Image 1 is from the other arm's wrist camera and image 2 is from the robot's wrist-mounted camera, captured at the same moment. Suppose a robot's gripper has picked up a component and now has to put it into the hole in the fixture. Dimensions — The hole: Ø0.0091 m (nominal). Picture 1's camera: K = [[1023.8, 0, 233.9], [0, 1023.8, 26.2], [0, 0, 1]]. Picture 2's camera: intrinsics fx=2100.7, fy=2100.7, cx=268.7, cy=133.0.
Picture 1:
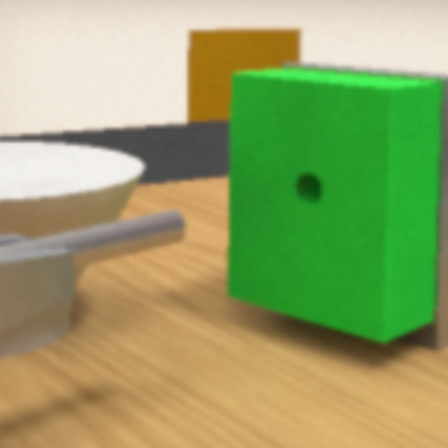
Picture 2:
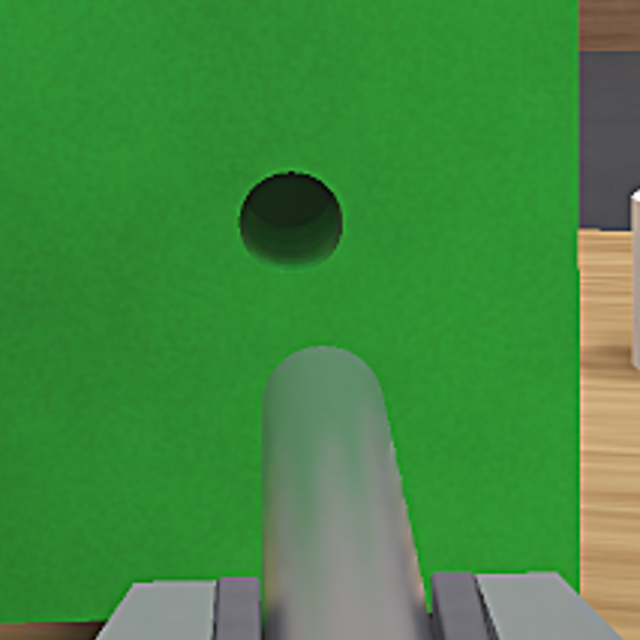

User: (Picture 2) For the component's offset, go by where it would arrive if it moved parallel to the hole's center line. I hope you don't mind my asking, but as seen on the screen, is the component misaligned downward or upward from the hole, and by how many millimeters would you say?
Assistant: Downward, 1.5 mm
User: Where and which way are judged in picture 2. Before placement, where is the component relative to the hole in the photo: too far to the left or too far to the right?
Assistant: It's too far to the right.
